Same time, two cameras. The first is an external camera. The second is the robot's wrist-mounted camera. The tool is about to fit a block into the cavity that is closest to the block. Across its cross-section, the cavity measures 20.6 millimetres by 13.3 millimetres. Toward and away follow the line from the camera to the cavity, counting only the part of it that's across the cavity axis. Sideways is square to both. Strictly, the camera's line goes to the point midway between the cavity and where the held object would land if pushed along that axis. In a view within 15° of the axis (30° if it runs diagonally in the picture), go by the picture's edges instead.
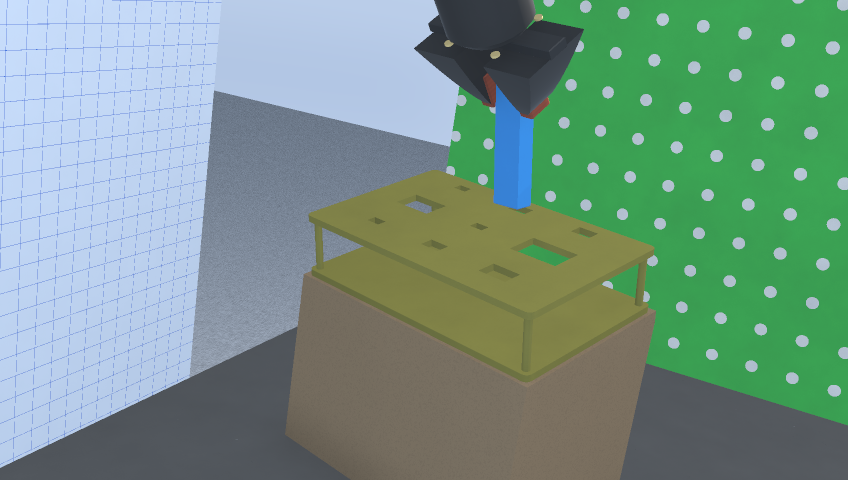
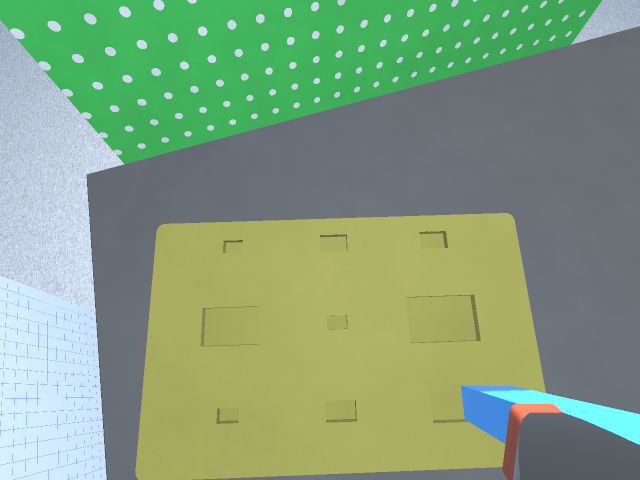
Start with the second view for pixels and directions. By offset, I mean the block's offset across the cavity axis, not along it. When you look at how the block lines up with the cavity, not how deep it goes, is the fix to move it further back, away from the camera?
Yes
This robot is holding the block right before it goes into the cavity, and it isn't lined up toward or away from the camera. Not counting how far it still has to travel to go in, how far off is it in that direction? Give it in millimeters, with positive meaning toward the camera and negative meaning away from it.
+6.6 mm
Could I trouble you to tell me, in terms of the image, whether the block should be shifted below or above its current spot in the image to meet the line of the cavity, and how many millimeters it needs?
Below, 8.5 mm
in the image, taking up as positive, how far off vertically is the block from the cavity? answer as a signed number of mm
+8.5 mm
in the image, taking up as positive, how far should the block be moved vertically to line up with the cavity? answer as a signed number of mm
-8.5 mm
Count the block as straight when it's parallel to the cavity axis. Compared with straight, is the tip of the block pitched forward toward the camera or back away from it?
The tip is pitched back away from the camera.
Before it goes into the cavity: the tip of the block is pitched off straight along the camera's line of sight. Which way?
Away from the lens
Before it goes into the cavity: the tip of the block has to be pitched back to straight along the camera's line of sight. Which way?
Toward the lens
